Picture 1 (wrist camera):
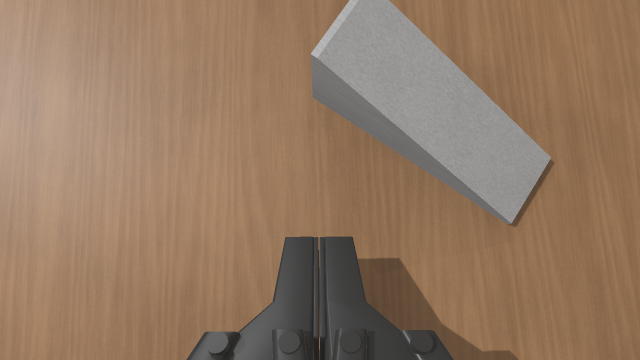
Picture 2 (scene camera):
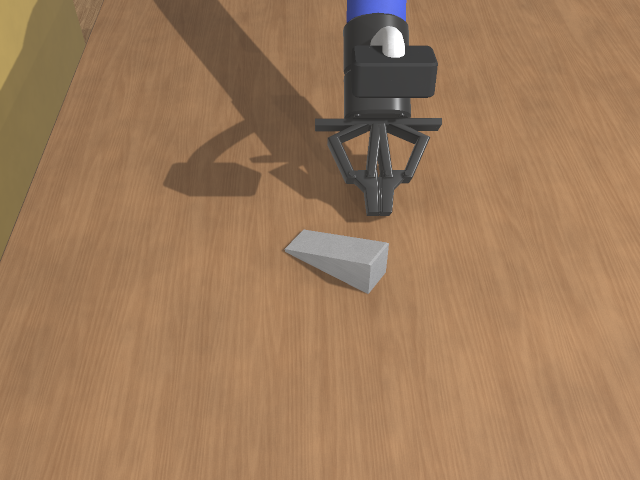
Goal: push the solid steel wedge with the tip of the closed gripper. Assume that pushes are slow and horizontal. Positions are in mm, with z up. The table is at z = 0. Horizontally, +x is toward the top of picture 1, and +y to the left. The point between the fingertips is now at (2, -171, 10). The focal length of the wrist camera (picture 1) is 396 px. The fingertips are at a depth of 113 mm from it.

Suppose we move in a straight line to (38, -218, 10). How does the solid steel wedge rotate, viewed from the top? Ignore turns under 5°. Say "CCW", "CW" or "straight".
CCW

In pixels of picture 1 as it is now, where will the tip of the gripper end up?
(473, 134)

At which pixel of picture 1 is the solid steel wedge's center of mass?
(408, 99)

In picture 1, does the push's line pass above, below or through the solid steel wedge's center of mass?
Below it
